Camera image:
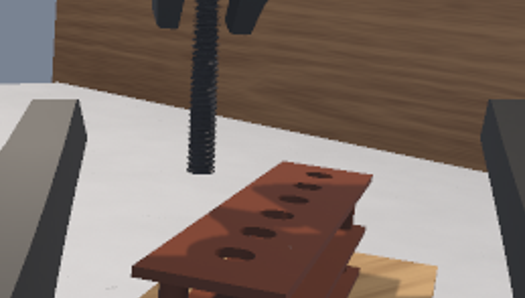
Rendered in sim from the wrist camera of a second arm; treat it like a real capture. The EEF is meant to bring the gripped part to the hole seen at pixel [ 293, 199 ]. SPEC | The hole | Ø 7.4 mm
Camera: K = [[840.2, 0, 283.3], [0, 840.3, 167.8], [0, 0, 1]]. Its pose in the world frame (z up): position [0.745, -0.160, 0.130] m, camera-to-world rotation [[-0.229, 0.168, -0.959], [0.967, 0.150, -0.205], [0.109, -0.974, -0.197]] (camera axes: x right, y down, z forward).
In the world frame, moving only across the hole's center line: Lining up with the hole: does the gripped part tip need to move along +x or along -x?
-x

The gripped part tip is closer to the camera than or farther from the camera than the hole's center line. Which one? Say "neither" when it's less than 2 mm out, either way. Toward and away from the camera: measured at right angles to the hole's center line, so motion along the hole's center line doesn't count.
closer

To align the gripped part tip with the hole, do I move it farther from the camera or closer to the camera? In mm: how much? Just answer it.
15.0 mm farther

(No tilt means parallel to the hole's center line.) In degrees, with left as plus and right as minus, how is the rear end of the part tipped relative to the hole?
+3°

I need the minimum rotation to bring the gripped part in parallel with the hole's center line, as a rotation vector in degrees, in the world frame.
[-3, -1, 0]

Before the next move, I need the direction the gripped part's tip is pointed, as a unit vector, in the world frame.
[-0.02, 0.05, -1.00]

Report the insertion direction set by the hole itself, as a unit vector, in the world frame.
[0.00, 0.00, -1.00]

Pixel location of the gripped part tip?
(200, 171)

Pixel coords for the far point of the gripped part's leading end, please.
(201, 168)

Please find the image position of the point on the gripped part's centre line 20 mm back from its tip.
(204, 75)

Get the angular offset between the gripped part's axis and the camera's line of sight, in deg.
77

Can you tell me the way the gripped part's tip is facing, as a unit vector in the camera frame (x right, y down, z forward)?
[-0.06, 0.98, 0.21]

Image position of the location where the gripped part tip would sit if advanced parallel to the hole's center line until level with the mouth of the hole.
(197, 206)

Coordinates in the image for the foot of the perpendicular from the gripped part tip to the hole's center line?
(297, 167)

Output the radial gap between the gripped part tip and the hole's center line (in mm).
25.5
